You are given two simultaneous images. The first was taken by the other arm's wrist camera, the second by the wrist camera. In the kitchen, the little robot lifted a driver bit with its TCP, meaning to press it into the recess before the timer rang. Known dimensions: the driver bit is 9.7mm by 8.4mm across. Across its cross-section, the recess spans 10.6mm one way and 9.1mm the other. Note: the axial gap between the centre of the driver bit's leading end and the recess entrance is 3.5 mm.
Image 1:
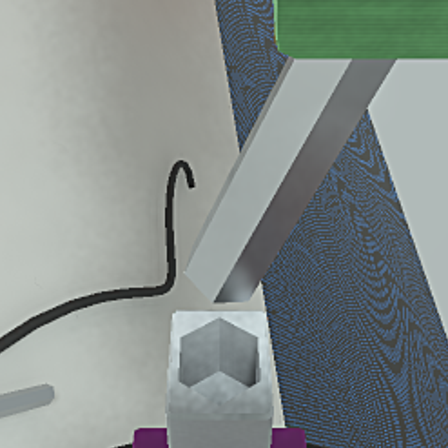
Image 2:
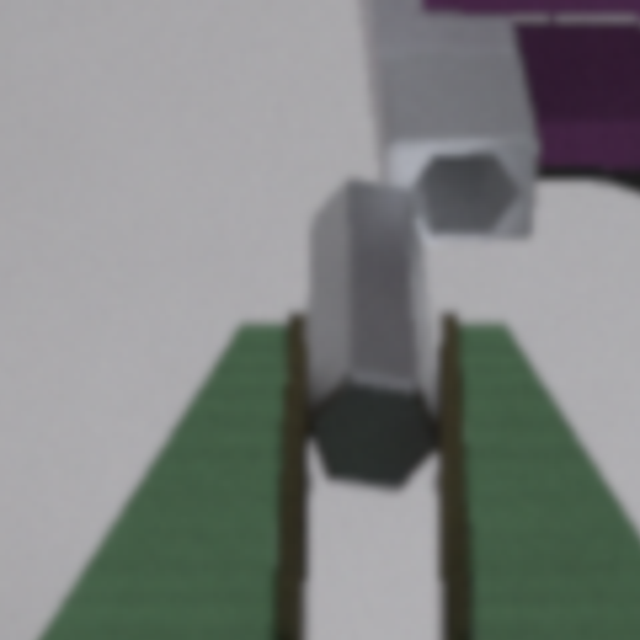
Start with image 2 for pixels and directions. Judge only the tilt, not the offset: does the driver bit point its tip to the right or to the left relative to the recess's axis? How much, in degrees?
0.8° right
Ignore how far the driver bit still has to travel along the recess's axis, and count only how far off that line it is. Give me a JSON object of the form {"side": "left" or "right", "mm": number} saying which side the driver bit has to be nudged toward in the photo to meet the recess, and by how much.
{"side": "right", "mm": 9}
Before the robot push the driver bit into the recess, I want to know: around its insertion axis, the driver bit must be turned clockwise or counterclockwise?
Counterclockwise
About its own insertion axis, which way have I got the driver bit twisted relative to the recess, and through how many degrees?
Clockwise, through 11.4 degrees.
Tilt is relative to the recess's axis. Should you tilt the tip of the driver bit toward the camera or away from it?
toward
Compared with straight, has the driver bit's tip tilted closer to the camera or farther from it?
Farther from the camera.
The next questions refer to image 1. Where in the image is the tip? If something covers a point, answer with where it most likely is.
(218, 275)
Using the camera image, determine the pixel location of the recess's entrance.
(219, 358)
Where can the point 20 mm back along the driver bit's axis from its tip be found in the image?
(285, 155)
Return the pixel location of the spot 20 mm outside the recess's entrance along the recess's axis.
(219, 239)
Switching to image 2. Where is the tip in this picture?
(366, 226)
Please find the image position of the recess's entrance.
(462, 194)
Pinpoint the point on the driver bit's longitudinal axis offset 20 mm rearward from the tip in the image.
(369, 308)
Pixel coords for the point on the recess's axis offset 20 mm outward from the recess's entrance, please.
(488, 351)
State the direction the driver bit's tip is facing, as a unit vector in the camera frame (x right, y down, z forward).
[-0.01, -0.23, 0.97]
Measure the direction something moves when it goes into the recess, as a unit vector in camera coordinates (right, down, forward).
[-0.07, -0.56, 0.82]
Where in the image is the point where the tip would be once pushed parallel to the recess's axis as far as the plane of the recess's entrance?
(363, 200)
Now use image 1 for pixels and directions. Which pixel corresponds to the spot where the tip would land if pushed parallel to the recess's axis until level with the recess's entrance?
(218, 293)
